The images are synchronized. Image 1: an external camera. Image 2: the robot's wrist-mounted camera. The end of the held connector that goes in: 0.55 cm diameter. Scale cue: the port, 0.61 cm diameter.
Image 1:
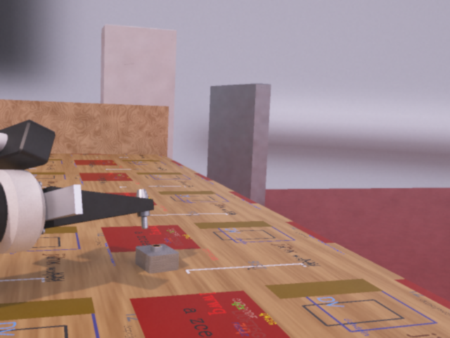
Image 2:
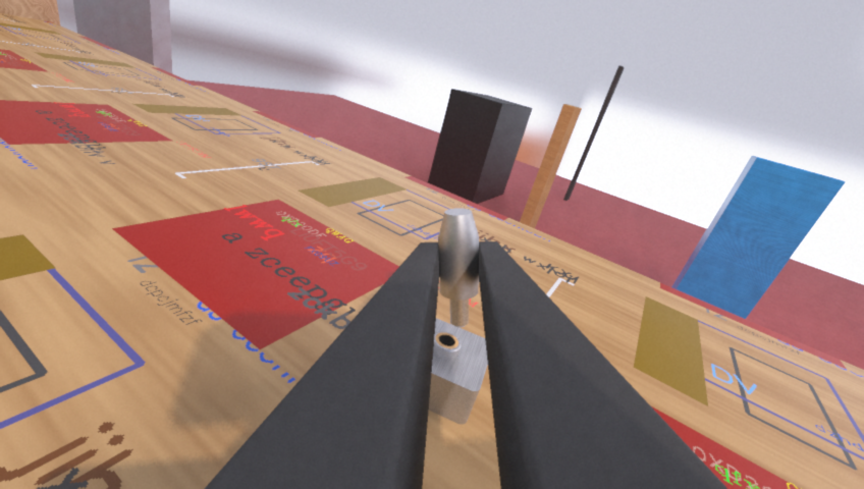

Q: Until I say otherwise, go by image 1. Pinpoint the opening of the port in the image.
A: (156, 245)
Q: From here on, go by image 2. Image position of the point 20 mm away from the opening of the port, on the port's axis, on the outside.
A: (462, 293)
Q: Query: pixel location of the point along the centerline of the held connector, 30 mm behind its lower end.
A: (458, 228)
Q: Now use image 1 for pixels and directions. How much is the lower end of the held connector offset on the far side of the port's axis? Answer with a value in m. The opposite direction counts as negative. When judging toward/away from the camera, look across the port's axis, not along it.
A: -0.0081
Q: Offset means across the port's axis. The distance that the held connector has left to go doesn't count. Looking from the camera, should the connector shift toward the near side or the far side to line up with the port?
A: Far side
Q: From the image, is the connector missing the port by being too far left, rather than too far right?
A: Yes
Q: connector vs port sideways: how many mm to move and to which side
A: 10.5 mm, right
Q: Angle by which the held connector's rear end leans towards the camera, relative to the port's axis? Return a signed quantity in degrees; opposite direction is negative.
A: -15
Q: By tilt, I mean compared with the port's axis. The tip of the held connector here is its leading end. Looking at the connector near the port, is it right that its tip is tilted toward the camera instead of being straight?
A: Yes
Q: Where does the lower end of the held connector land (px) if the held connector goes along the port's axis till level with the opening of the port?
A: (144, 248)
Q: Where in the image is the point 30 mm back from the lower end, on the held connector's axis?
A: (141, 194)
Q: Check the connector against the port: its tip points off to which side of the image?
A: Right
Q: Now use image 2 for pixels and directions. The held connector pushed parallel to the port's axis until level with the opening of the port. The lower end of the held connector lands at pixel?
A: (444, 367)
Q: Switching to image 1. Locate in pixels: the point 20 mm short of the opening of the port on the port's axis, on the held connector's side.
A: (156, 223)
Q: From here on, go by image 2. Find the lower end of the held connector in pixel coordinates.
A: (459, 323)
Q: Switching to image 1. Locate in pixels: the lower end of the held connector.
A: (144, 228)
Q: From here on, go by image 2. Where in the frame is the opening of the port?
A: (447, 340)
